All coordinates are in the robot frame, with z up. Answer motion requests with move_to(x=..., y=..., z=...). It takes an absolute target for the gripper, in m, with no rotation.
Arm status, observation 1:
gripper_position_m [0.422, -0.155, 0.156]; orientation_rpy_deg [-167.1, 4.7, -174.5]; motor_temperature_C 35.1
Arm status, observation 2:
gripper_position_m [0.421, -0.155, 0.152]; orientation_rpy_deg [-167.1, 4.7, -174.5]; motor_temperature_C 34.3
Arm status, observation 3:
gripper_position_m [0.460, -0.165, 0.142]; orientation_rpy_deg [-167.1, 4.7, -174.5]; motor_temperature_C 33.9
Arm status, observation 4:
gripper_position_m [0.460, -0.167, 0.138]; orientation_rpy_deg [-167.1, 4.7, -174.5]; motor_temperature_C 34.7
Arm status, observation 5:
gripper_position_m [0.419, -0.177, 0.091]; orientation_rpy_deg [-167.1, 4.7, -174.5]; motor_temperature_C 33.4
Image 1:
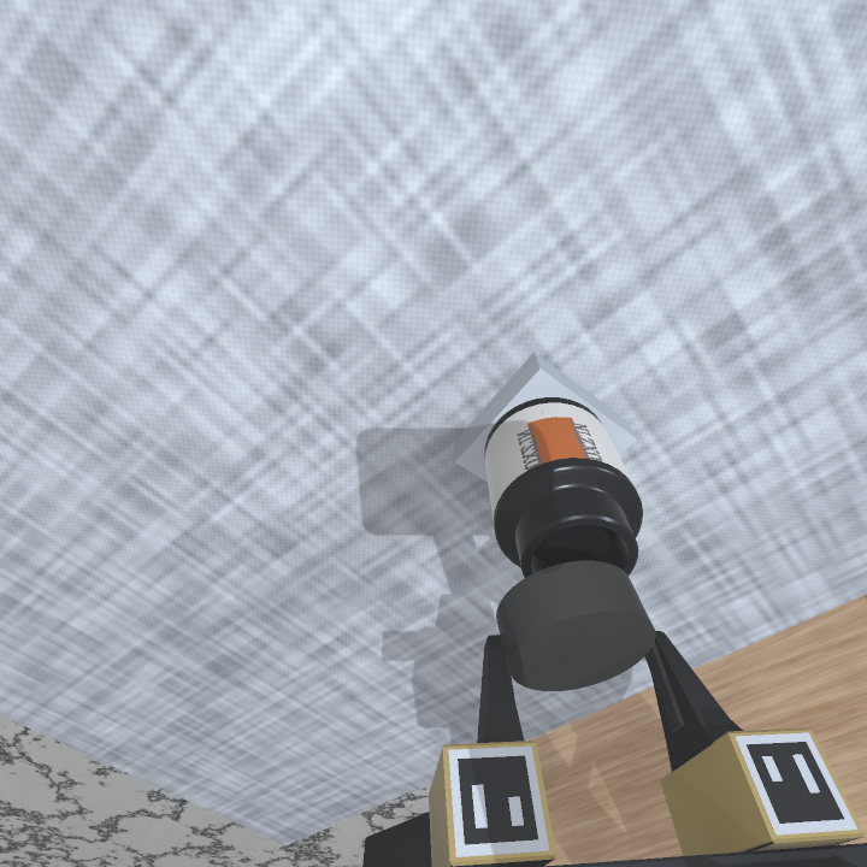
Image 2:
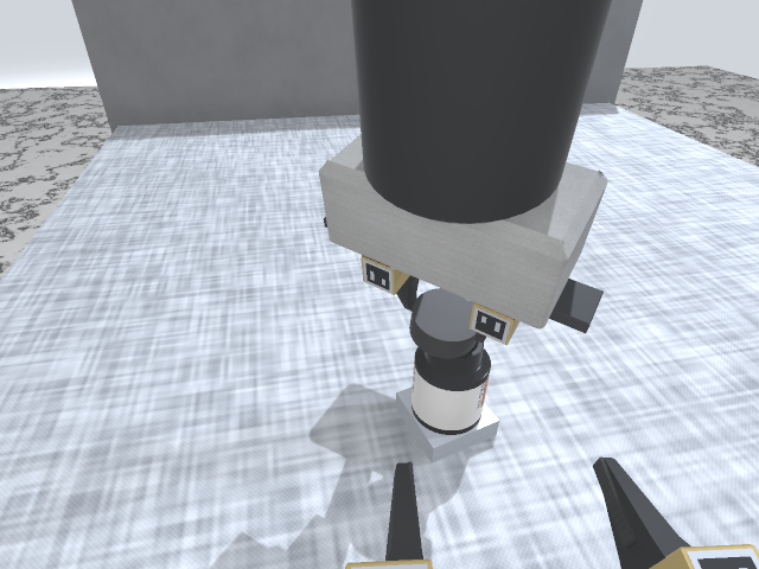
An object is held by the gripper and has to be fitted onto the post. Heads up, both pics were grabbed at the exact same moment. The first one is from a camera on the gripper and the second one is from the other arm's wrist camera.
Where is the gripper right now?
[0.419, -0.177, 0.091]

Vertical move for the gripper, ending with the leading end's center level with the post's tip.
move_to(x=0.419, y=-0.177, z=0.083)

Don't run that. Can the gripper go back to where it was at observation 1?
move_to(x=0.422, y=-0.155, z=0.156)
